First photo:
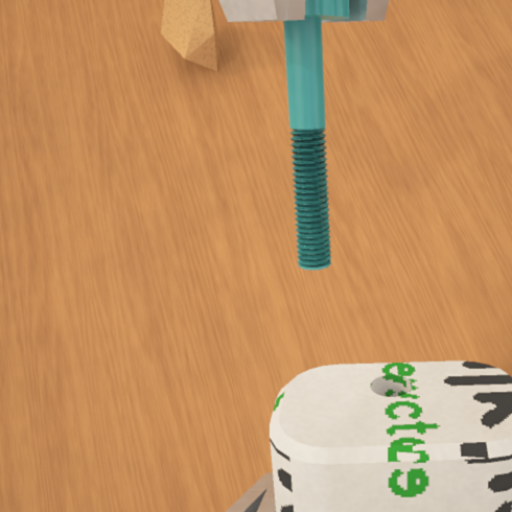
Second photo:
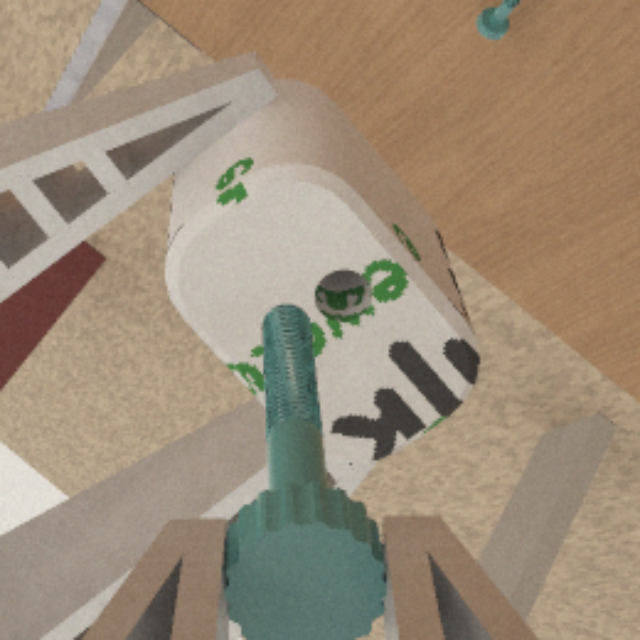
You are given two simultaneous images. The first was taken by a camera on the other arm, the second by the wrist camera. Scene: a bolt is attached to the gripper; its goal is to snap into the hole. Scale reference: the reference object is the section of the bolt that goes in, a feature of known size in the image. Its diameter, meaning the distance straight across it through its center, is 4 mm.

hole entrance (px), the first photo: (391, 385)
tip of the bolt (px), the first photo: (314, 264)
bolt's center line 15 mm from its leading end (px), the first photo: (308, 134)
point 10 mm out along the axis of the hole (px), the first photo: (390, 314)
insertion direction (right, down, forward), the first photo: [0.00, 0.95, 0.32]
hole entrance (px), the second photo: (343, 295)
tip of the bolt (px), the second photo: (286, 324)
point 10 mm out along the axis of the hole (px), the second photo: (353, 352)
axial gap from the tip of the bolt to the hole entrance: 16.8 mm
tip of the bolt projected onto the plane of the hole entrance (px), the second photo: (278, 231)
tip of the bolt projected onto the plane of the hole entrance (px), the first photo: (320, 390)
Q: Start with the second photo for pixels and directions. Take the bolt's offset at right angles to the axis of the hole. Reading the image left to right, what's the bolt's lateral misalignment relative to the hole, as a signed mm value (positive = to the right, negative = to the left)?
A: -5.2 mm
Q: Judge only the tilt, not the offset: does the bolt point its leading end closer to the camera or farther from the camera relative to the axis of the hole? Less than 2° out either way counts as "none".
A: none
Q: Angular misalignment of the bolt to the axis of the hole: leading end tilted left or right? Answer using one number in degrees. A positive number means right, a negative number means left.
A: 0.4
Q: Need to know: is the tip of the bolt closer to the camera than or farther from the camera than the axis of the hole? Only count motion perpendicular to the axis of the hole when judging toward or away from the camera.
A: closer
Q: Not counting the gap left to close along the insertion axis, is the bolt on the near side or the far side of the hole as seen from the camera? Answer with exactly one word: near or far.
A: near
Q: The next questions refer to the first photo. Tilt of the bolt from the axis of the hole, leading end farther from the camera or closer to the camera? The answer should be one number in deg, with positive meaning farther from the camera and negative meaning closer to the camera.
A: 0.4
